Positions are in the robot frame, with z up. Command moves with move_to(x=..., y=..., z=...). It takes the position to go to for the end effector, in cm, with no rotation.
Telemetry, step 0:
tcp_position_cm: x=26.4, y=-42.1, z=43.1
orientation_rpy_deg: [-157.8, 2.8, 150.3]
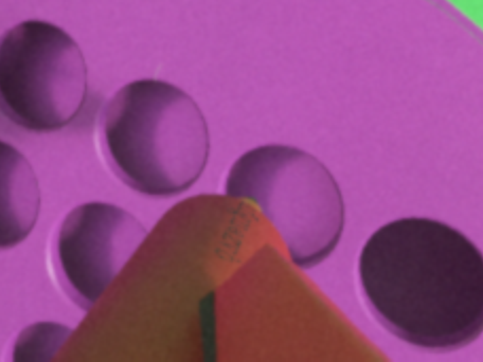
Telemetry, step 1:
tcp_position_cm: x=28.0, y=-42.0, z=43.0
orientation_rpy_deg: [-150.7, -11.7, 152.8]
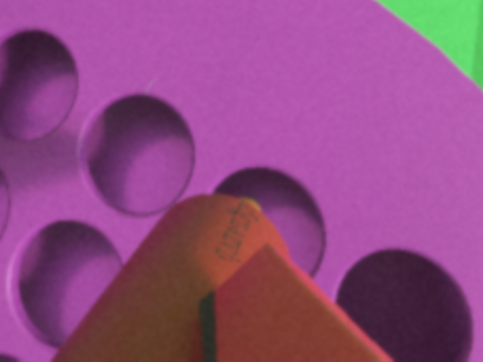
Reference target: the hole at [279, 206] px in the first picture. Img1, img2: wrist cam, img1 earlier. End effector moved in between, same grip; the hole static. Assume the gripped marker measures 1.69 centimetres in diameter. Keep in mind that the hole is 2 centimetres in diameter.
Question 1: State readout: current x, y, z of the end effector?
x=28.0, y=-42.0, z=43.0
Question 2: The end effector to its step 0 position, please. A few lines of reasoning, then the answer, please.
Now at x=28.0, y=-42.0, z=43.0
Move by x=-1.6, y=-0.1, z=0.1
x: 28.0 - 1.6 = 26.4
y: -42.0 - 0.1 = -42.1
z: 43.0 + 0.1 = 43.1
Final answer: move_to(x=26.4, y=-42.1, z=43.1)
